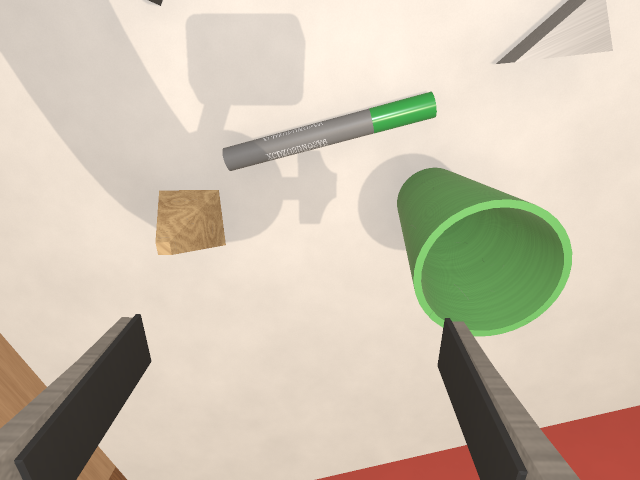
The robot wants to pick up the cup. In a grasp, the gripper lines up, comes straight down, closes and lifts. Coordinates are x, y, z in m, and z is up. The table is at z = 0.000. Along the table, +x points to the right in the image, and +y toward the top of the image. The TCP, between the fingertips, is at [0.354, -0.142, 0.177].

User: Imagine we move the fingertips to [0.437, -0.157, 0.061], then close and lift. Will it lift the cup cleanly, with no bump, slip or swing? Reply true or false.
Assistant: true
